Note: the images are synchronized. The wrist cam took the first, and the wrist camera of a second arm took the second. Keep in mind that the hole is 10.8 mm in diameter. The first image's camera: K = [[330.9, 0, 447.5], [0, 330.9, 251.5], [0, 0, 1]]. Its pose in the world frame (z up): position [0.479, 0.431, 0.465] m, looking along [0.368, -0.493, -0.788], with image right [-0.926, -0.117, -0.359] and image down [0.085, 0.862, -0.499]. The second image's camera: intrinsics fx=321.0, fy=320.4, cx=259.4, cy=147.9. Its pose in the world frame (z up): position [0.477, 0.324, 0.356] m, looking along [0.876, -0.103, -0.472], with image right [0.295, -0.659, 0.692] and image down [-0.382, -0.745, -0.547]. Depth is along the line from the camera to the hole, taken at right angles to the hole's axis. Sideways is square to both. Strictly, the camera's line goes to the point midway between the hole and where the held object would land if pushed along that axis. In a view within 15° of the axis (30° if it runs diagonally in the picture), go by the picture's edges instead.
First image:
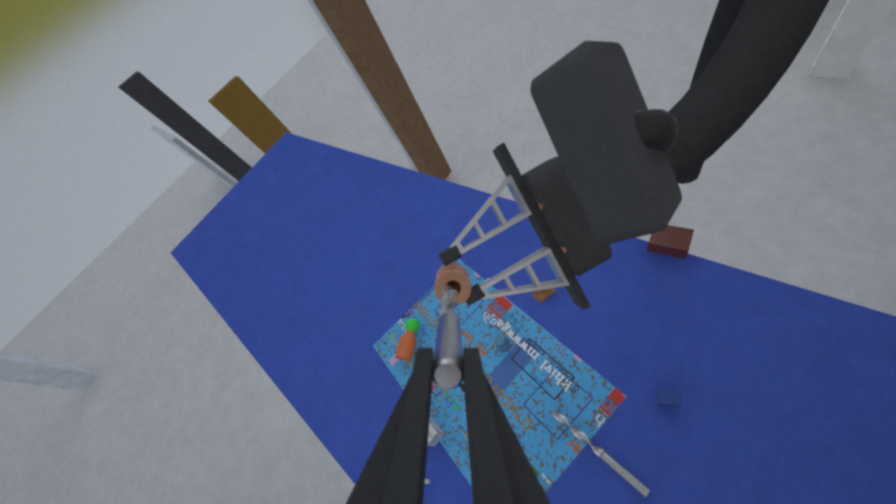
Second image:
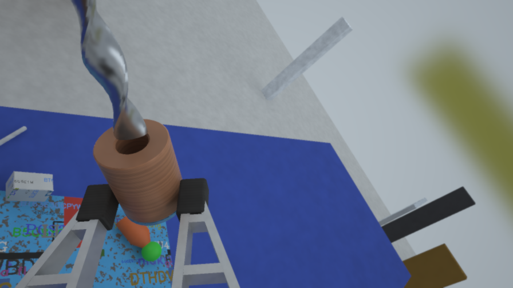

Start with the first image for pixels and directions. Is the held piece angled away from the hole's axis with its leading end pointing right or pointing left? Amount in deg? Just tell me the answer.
Right, 0.7 degrees

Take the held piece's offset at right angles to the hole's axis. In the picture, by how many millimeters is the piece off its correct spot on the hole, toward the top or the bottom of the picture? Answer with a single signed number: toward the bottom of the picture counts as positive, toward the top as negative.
+1 mm

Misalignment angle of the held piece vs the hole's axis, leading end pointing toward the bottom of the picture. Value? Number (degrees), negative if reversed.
1.5

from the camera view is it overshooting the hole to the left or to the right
to the left

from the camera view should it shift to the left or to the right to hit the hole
to the right
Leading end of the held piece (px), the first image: (450, 290)
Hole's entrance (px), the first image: (452, 288)
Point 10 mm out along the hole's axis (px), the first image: (453, 292)
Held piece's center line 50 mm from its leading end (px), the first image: (449, 313)
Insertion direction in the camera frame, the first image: [0.00, -0.14, 0.99]
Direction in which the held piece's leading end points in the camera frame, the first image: [0.01, -0.12, 0.99]
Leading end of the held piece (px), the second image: (131, 134)
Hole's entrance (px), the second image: (131, 141)
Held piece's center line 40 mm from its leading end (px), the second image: (87, 14)
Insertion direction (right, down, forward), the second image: [0.02, 0.71, 0.70]
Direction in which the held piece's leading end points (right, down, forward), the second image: [-0.01, 0.71, 0.71]
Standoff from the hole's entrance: 1 mm
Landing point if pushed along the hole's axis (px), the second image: (132, 137)
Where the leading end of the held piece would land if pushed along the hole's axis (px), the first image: (450, 290)
